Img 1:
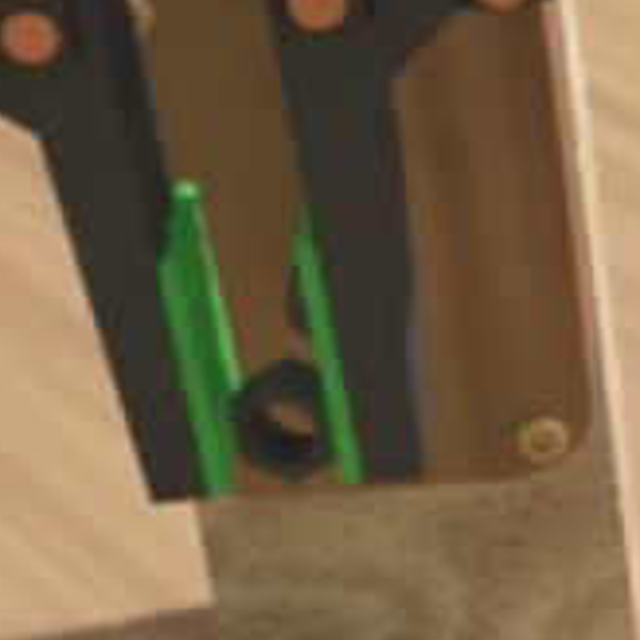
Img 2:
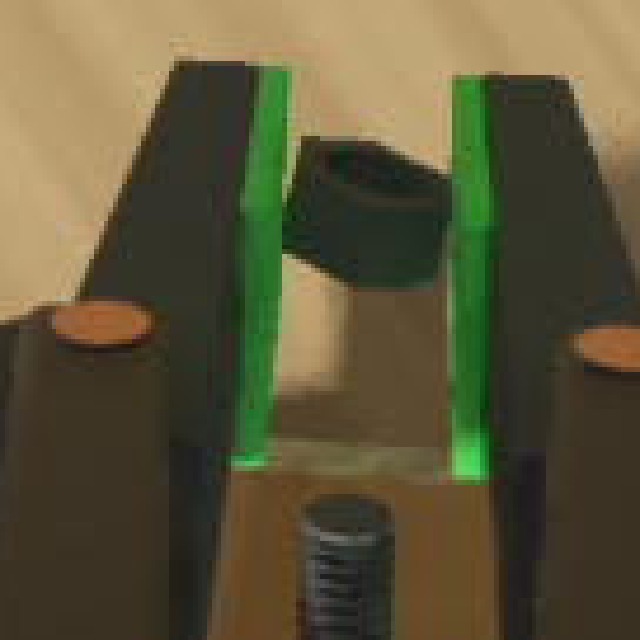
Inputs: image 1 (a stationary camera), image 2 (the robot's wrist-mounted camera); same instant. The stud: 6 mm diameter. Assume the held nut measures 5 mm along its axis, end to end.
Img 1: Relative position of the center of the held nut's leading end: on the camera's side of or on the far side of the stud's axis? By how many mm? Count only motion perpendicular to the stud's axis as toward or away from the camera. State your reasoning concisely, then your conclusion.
Img 1: leading end at (299, 403), stud at (315, 315)
Img 2: leading end at (355, 254), stud at (348, 514)
Let g be the gap along the axis, d the offset away from img 1's camera, and s the offset to the right in img 1
s ≈ -0.1 mm
In img 1 it looks 8.1 mm out along the axis: 0.53 g + 0.85 d = 8.1
In img 2 it looks 14.1 mm out along the axis: 0.9 g + 0.4 d + 0.14 s = 14.1
Solving: g = 15.8 mm, d = -0.3 mm
Final answer: camera's side, 0.3 mm
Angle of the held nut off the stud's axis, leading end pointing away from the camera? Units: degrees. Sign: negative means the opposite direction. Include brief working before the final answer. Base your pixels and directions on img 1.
Leading end at (299, 403)
10 mm back along its center line: (265, 464)
If it were straight, that would be at (289, 464)
The difference has a component of 5.5 px away from the camera
At about 9.34 px/mm, that's 5.5 / 9.34 = 0.6 mm
Its tail end leans asin(0.6 / 10) = 3° that way, so its leading end points towards the camera
Final answer: -3
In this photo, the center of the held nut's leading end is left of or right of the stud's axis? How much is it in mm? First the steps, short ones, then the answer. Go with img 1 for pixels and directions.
Leading end at (299, 403), stud at (315, 315)
Gap along the axis ≈ 15.7 mm
Pushed straight on, it lands at (314, 313)
Its miss has a component of 0.7 px left
Scale that way ≈ 10.58 px/mm
Offset = 0.7 / 10.58 = 0.1 mm
Final answer: left, 0.1 mm
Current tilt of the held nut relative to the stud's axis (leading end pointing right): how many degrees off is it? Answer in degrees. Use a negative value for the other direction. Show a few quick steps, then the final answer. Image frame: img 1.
Leading end at (299, 403)
10 mm back along its center line: (265, 464)
If it were straight, that would be at (289, 464)
The difference has a component of 23.7 px left
At about 11.32 px/mm, that's 23.7 / 11.32 = 2.1 mm
Its tail end leans asin(2.1 / 10) = 12° that way, so its leading end points right
Final answer: +12
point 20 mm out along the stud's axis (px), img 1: (295, 431)
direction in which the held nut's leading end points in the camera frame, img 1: [0.25, -0.53, 0.81]
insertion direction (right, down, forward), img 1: [0.04, -0.53, 0.85]
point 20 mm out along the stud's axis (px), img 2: (357, 181)
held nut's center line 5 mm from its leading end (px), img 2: (375, 174)
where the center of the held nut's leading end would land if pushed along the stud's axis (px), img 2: (348, 515)
